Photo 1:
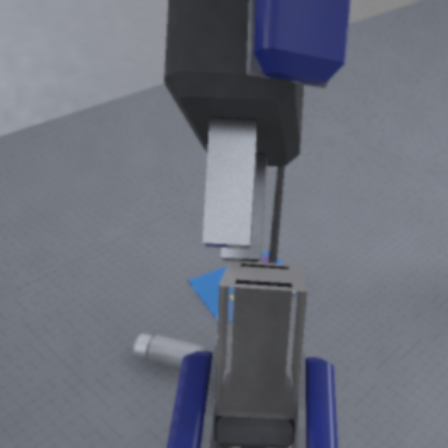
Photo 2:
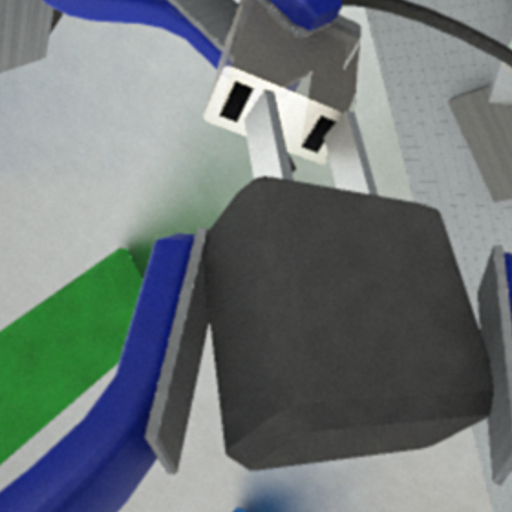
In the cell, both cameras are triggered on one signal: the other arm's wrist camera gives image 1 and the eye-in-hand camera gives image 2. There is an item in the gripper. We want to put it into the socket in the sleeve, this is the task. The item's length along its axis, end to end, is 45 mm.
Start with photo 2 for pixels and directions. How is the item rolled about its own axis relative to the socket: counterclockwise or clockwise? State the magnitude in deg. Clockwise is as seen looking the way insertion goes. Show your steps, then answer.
Across its tip, its midline runs from (253, 101) to (342, 124)
Matched to the socket, that would run from (251, 105) to (345, 121)
So it's rolled about 6° clockwise
=> Clockwise, 6°
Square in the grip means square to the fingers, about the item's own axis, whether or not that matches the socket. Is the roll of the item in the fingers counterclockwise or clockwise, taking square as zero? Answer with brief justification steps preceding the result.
Across its tip, its midline runs from (253, 101) to (342, 124)
Square in the fingers, that would run from (248, 120) to (350, 106)
So it's rolled about 31° clockwise
=> Clockwise
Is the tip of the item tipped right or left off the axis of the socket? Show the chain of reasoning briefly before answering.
Tip at (300, 113)
30 mm back along its center line: (345, 309)
If it were straight, that would be at (270, 299)
The difference has a component of 76.9 px right
At about 8.84 px/mm, that's 76.9 / 8.84 = 8.7 mm
Its rear end leans asin(8.7 / 30) = 17° that way, so its tip points left
=> Left
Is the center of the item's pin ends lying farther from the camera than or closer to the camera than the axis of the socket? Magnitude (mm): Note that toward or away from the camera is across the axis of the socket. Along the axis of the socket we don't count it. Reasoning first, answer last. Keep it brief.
Photo 2: tip at (300, 113), socket at (278, 119)
Photo 1: tip at (234, 255), socket at (264, 274)
Let g be the gap along the axis, d the offset away from photo 2's camera, and s the offset to the right in photo 2
s ≈ 2.8 mm
In photo 2 it looks -1.4 mm out along the axis: 0.7 g + 0.72 d - 0.02 s = -1.4
In photo 1 it looks -4.5 mm across the axis (right is positive): 0.97 d - 0.25 s = -4.5
Solving: g = 2.1 mm, d = -3.9 mm
=> Closer, 3.9 mm
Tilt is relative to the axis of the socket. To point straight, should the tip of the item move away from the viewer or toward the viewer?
away
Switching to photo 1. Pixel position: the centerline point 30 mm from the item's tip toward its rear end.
(246, 49)
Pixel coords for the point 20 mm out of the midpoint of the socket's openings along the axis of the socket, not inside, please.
(273, 125)
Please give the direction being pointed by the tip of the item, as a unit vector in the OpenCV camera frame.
[-0.06, 1.00, 0.01]
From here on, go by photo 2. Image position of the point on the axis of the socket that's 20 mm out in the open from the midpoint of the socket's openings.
(258, 228)
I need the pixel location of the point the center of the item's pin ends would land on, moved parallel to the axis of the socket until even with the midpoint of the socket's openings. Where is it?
(302, 103)
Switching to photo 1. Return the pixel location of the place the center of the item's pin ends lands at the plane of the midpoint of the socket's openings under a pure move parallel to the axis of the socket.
(233, 269)
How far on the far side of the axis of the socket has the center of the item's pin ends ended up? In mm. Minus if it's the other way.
1.9
